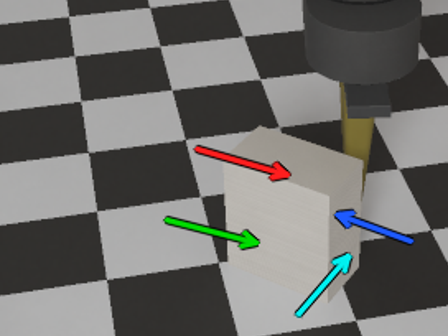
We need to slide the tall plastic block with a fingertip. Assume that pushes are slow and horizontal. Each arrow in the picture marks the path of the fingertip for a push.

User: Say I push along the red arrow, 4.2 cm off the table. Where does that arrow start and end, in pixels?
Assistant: From [197, 149] to [286, 174]

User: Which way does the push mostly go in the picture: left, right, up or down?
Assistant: right

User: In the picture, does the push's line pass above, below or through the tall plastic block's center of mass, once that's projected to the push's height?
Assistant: Above it

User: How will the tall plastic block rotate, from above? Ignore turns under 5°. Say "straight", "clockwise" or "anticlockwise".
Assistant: clockwise
